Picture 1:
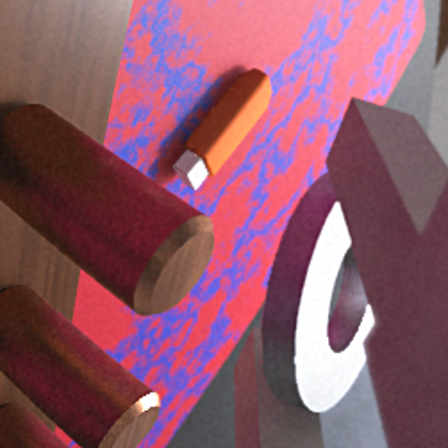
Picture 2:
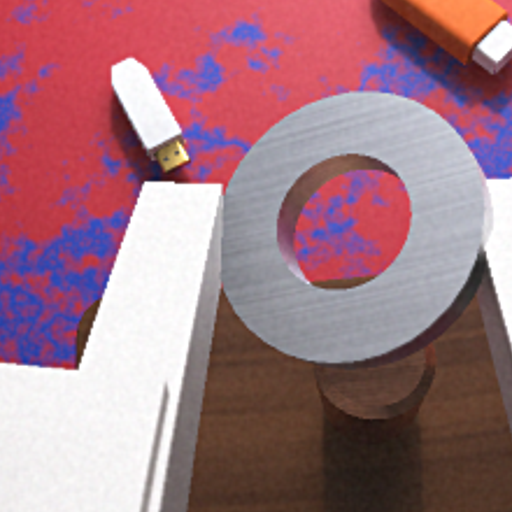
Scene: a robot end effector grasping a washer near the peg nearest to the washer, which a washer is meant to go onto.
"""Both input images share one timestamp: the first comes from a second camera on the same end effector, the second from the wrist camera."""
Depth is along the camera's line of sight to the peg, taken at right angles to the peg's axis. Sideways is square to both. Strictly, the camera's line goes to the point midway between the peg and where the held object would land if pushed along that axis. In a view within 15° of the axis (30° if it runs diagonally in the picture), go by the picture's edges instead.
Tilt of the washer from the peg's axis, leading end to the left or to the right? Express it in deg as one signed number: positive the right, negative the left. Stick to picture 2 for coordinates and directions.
+21.7
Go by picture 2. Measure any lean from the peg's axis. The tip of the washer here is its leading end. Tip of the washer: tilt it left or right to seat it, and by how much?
Left by 21.7°
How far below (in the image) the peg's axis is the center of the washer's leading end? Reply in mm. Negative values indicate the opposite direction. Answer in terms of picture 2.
-16
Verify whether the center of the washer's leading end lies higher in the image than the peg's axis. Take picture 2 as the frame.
Yes
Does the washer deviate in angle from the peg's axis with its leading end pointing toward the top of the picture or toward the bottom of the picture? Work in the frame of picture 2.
Up
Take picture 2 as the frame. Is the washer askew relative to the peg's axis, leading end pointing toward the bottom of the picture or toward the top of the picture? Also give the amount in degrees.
1.9 degrees up
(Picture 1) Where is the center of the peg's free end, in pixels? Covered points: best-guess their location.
[183, 273]
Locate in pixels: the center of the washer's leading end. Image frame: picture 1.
[319, 287]
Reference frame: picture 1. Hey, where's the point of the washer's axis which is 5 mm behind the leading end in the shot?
[345, 293]
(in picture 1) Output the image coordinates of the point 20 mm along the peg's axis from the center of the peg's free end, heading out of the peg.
[276, 337]
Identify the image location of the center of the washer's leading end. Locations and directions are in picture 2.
[357, 233]
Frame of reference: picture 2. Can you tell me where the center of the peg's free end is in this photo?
[374, 358]
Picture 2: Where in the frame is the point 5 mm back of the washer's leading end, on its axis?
[345, 223]
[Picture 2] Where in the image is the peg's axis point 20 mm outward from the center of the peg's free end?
[377, 331]
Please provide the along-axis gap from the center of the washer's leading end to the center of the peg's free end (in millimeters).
19
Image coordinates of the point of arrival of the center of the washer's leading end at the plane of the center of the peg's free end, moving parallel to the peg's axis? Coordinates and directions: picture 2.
[357, 269]
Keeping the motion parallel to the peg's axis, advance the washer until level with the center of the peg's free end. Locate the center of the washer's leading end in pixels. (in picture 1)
[237, 234]
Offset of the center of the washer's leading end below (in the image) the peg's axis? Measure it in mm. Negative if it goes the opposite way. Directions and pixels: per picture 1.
-11
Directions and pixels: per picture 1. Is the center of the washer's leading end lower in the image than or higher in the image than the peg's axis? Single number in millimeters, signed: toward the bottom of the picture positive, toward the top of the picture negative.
-11
